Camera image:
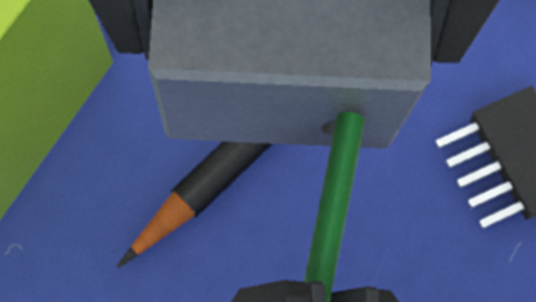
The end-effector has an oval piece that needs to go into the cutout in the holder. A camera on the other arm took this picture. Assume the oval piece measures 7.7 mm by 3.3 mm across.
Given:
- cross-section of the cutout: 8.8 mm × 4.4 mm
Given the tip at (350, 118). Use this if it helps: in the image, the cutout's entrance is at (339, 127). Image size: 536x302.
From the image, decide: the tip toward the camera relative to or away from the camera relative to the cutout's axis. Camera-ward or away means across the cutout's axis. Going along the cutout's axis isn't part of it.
toward

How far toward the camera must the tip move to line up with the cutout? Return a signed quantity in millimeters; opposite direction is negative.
-7

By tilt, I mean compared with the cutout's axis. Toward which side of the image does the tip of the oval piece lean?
Right

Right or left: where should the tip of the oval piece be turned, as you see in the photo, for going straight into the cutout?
left

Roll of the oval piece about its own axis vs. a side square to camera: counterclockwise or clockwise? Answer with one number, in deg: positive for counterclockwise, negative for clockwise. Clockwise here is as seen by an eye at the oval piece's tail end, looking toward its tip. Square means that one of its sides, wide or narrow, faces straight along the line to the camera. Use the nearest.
-3

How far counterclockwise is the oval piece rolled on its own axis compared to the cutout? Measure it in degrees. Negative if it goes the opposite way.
0

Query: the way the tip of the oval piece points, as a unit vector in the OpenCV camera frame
[0.21, -0.95, 0.25]

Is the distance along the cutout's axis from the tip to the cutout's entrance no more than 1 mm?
yes

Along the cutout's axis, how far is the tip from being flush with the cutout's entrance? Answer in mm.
1 mm

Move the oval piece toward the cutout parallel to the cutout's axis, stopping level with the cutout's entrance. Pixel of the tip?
(351, 114)

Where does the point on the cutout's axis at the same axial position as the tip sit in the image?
(339, 132)

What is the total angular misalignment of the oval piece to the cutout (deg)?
10°
